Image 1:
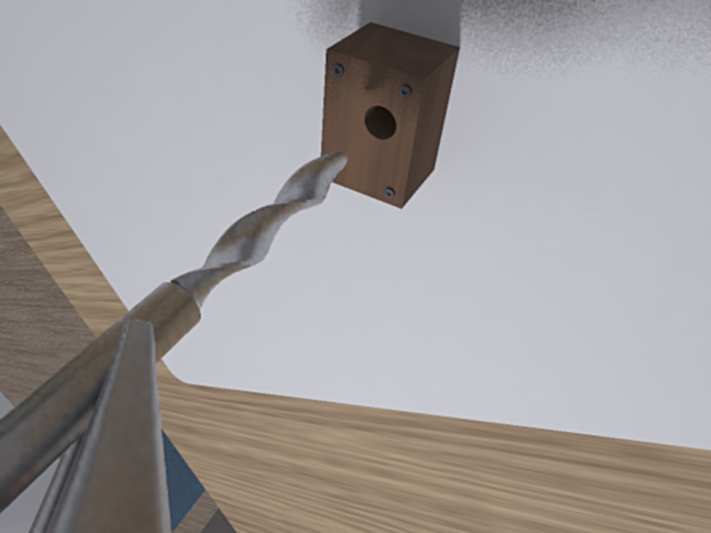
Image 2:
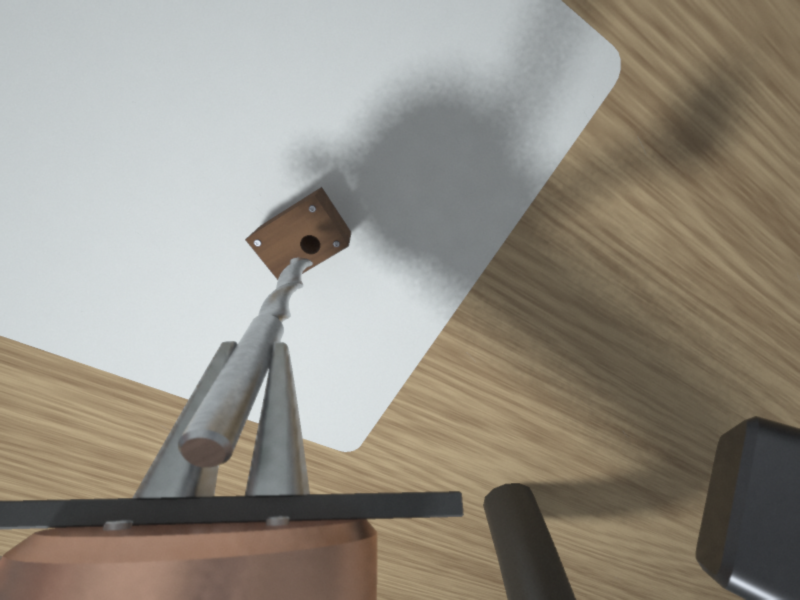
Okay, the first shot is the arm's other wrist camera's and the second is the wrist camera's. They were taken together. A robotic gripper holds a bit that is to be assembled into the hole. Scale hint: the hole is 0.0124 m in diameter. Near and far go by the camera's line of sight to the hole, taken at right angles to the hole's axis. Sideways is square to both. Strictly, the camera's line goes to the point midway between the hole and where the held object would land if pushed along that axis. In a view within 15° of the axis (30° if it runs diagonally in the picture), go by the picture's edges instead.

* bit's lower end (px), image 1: (335, 163)
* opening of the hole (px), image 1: (380, 122)
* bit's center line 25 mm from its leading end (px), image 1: (290, 204)
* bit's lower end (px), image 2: (301, 262)
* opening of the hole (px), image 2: (310, 244)
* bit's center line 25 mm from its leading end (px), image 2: (292, 280)
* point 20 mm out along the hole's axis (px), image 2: (304, 255)
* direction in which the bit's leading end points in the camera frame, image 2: [-0.07, -0.44, 0.90]
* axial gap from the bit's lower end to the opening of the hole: 31.3 mm
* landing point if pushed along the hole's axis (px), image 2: (310, 244)
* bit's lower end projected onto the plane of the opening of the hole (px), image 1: (380, 122)
